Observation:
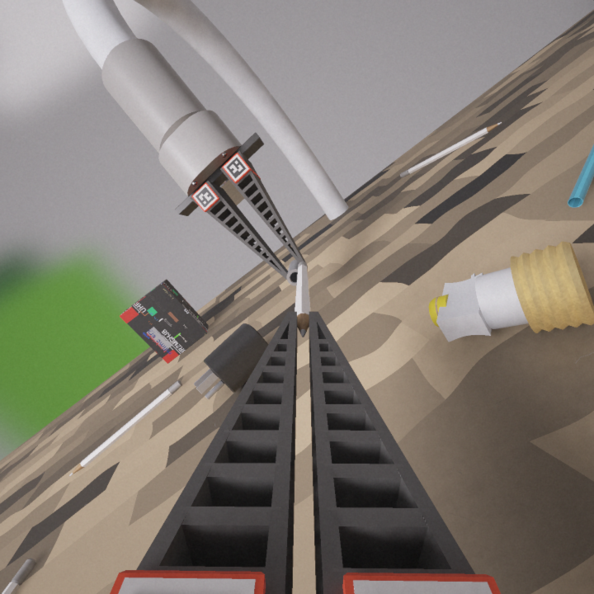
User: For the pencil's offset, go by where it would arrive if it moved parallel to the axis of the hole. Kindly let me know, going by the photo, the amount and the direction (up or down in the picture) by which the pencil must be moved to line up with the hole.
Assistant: Down, 9.5 mm

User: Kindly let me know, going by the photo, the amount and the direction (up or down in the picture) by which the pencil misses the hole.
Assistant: Up, 9.5 mm

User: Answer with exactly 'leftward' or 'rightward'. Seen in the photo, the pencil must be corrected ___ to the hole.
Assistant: leftward

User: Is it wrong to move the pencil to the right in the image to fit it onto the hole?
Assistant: Yes
